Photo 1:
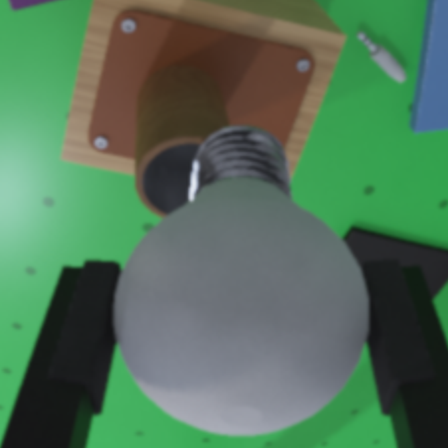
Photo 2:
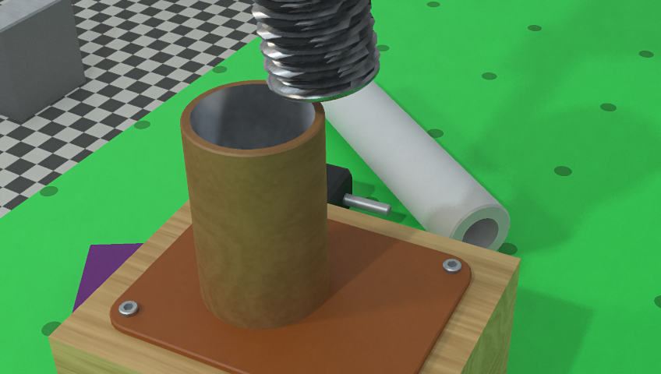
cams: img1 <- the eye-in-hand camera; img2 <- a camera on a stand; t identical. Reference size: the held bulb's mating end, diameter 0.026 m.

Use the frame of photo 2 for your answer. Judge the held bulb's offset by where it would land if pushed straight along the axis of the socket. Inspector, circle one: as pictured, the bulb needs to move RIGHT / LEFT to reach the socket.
Left
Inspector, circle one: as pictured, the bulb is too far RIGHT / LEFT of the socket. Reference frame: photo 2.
Right
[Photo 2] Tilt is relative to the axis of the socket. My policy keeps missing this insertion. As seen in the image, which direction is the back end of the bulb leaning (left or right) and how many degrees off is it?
Left, 8 degrees
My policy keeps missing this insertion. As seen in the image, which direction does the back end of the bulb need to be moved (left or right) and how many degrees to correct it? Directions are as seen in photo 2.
Right, 8 degrees
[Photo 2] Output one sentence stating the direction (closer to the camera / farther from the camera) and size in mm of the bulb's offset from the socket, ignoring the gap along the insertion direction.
The bulb is 6 mm farther from the camera.
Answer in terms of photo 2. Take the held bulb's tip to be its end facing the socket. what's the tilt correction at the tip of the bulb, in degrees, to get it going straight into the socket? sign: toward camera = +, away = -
-2°
